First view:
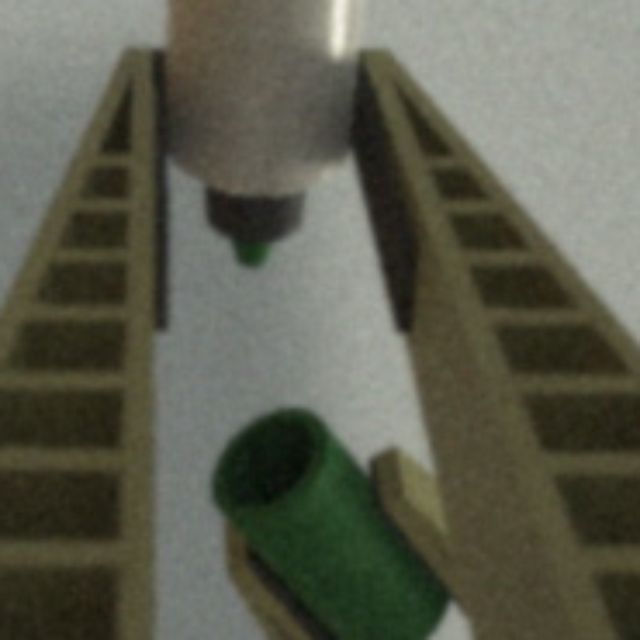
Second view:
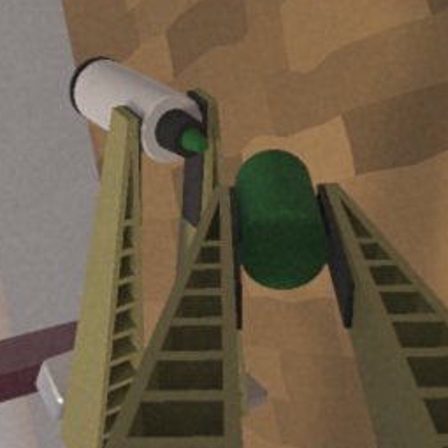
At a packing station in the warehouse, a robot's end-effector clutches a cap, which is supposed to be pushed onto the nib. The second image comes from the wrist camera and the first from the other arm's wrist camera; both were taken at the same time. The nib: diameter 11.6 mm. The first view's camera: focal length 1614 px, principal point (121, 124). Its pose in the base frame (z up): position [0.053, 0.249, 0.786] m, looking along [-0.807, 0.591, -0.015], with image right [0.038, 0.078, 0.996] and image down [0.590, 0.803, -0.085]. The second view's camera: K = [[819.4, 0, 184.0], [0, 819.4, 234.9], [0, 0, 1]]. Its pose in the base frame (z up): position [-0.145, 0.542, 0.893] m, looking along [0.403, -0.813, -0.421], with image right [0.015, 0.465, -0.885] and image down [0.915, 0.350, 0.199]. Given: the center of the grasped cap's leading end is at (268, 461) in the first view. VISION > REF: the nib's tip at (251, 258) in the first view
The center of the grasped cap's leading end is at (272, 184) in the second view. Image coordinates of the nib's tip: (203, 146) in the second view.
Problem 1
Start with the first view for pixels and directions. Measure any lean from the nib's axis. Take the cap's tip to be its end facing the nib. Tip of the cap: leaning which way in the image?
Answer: Left

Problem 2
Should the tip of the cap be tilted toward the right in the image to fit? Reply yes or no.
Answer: yes

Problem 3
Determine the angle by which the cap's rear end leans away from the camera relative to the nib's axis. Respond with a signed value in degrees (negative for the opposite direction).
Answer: 6

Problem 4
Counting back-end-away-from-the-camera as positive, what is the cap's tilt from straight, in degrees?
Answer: 6 degrees

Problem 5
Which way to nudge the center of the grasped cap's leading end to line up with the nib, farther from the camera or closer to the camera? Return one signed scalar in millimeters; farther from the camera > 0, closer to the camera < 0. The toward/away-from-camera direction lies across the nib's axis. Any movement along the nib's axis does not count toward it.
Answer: -2.7

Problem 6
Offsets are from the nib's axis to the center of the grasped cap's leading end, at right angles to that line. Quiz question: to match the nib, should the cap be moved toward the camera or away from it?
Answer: Toward it

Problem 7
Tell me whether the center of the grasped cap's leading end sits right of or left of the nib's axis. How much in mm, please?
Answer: 3.3 mm right

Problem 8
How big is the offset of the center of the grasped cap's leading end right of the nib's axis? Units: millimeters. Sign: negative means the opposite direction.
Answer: 3.3

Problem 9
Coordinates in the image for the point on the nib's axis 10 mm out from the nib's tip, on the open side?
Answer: (247, 328)

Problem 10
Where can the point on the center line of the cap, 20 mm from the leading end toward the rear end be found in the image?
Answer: (348, 553)

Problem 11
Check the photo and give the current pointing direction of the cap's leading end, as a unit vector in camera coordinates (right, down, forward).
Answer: [-0.56, -0.68, -0.47]

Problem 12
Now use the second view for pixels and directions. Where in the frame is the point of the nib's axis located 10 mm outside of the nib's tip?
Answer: (226, 158)

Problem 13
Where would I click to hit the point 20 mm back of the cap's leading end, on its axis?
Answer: (279, 223)

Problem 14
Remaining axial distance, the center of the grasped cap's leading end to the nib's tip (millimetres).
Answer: 33.2 mm

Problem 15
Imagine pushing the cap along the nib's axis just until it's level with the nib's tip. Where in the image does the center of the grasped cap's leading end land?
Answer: (191, 140)

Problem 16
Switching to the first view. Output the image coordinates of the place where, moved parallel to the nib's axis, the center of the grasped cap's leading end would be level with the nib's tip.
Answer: (281, 245)
